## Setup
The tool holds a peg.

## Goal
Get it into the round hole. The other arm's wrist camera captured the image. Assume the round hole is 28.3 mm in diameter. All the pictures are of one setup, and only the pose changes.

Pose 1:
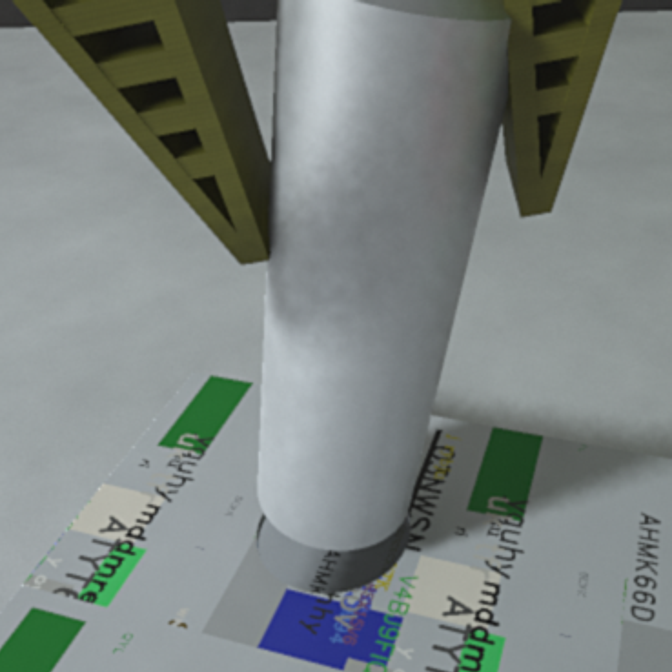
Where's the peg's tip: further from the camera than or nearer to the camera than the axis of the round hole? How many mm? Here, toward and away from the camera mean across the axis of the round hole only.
further, 2.0 mm
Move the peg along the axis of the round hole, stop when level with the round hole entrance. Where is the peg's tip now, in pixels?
(336, 519)

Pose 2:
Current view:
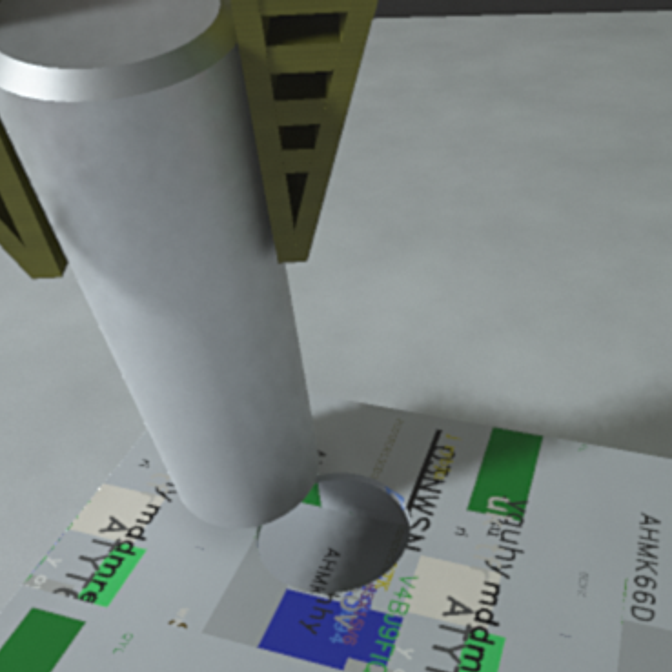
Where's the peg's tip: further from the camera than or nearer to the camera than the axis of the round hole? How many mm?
further, 15.4 mm
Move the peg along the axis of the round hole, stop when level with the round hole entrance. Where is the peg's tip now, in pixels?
(252, 483)

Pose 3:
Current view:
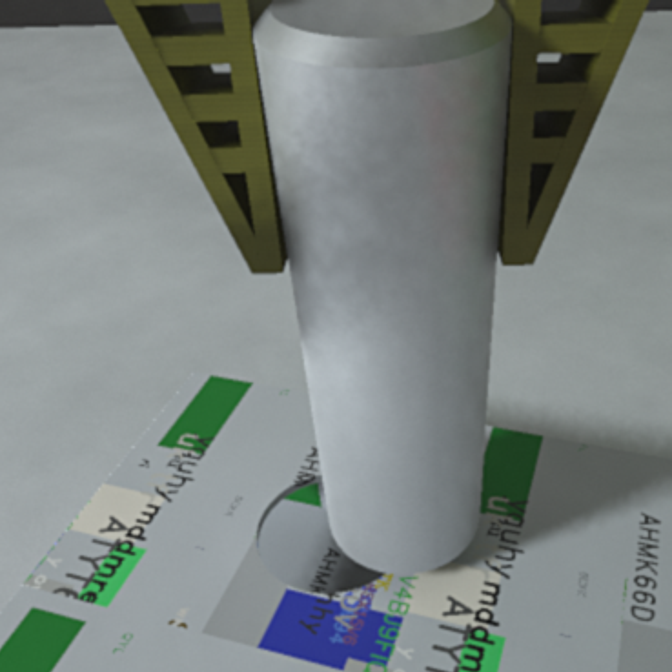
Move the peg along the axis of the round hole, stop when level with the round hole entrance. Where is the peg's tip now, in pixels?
(404, 525)

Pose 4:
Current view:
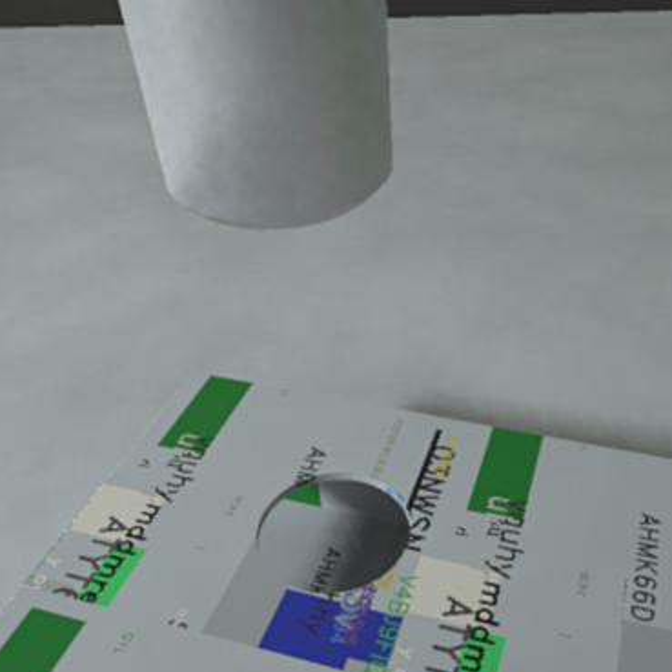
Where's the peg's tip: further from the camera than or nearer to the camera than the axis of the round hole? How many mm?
0.0 mm
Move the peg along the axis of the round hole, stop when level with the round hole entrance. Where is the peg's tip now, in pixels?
(333, 528)

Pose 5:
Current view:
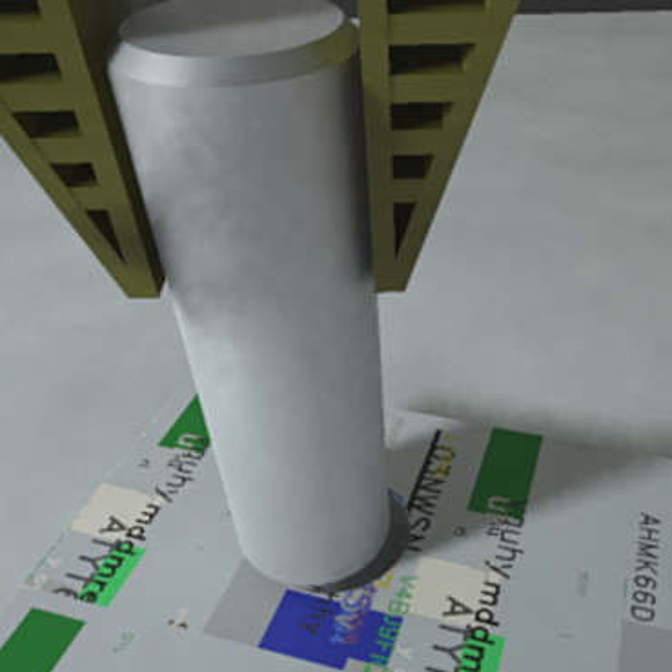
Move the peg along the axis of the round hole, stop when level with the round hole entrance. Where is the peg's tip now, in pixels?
(316, 531)

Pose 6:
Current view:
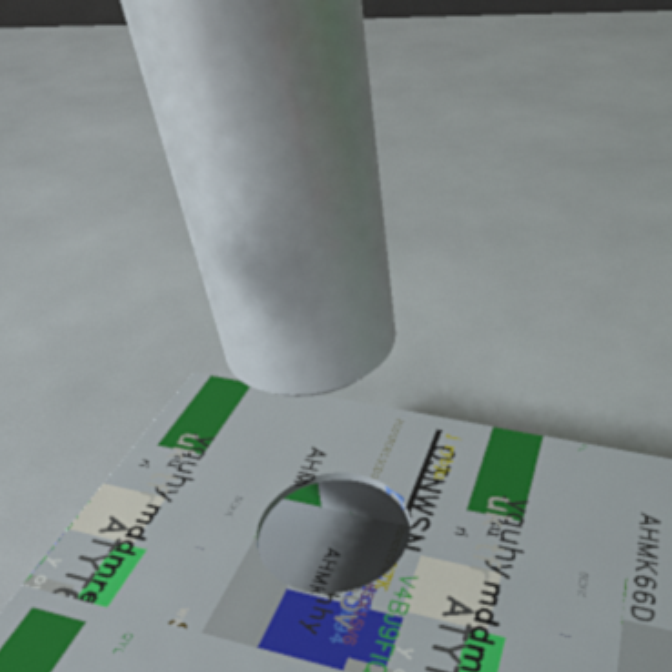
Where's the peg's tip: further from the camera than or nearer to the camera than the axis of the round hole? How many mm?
further, 9.0 mm
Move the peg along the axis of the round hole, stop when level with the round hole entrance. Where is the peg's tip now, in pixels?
(333, 492)

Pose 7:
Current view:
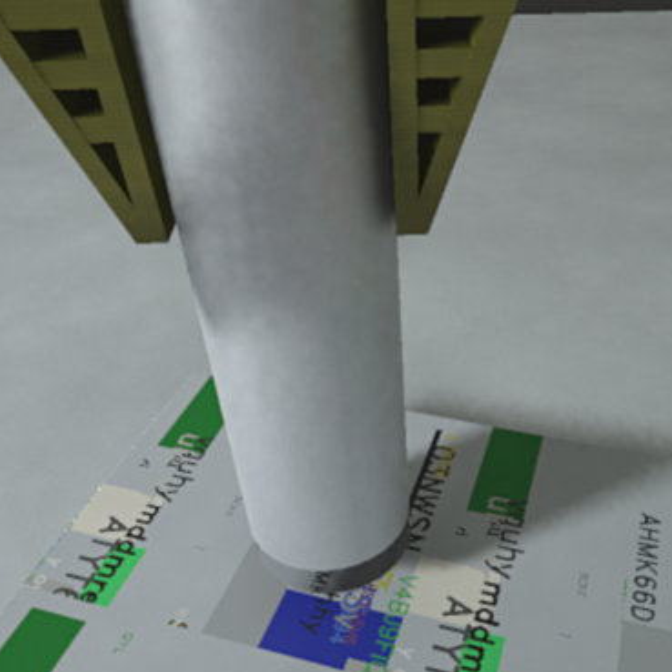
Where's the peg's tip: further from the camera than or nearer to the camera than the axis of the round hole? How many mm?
nearer, 4.0 mm
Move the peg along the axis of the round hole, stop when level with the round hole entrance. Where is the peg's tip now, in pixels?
(335, 546)

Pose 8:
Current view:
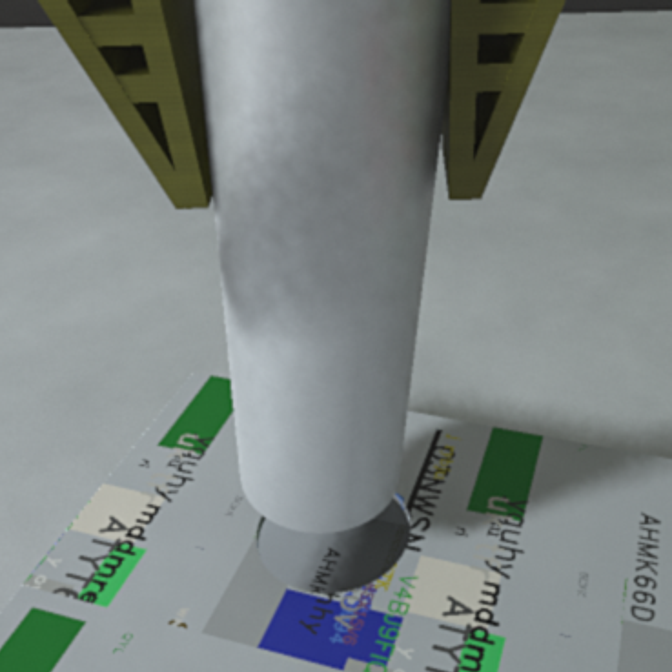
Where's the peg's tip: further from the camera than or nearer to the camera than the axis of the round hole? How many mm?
further, 1.7 mm
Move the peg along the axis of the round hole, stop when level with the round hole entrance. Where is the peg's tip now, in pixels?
(327, 522)
